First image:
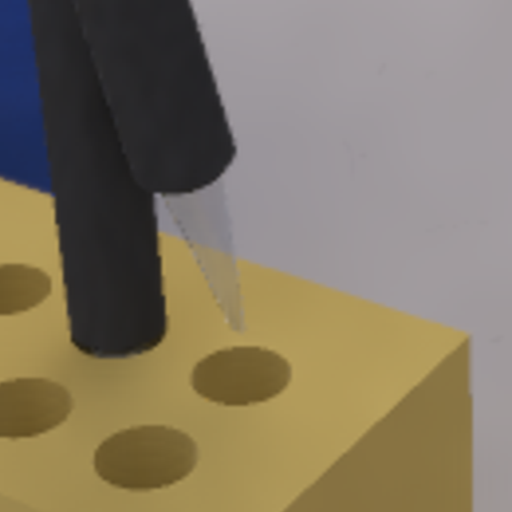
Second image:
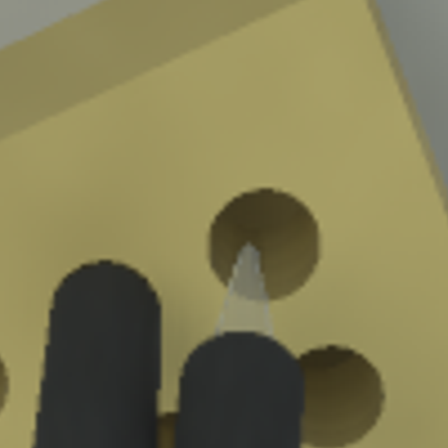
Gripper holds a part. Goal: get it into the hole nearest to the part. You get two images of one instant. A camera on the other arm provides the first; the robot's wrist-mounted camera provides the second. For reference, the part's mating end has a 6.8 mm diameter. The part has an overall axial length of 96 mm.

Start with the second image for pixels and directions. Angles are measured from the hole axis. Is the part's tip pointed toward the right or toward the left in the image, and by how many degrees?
Toward the right, 3.7°

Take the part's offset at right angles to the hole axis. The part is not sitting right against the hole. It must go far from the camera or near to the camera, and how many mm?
Far from the camera, by 1.2 mm.

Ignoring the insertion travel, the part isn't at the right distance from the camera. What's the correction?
Move it farther from the camera.

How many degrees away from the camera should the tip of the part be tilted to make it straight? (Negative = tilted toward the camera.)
10.7°

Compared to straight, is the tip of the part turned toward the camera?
Yes

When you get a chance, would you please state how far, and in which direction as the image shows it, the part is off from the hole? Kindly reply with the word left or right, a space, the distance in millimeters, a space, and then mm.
left 1.4 mm
